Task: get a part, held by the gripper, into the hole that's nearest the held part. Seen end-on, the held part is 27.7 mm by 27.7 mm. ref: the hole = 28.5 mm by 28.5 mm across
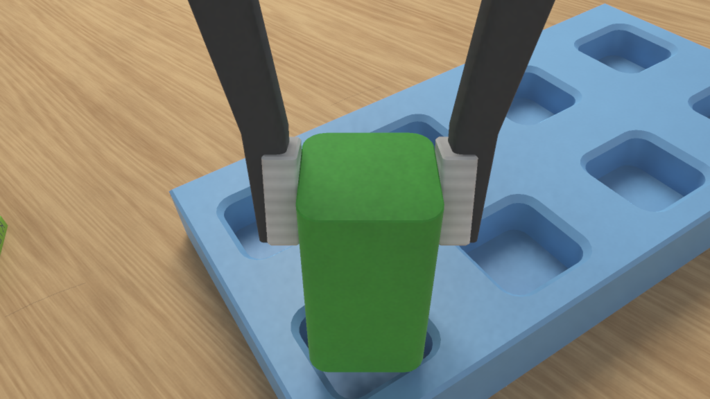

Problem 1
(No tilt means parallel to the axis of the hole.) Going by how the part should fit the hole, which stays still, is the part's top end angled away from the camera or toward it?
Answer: The top end is angled 2.0 degrees away from the camera.
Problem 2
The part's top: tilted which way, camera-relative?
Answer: Away from the camera.
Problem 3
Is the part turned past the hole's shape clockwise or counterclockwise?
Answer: clockwise
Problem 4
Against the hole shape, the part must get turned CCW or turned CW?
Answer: CCW
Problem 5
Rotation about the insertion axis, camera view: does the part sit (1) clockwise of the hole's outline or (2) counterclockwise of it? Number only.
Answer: 1
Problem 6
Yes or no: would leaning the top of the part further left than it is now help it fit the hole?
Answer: yes
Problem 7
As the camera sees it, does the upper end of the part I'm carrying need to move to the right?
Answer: No
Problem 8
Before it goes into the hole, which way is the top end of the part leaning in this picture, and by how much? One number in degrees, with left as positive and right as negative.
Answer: -4.9°
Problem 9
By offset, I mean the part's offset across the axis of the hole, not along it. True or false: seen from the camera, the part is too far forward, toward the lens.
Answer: True
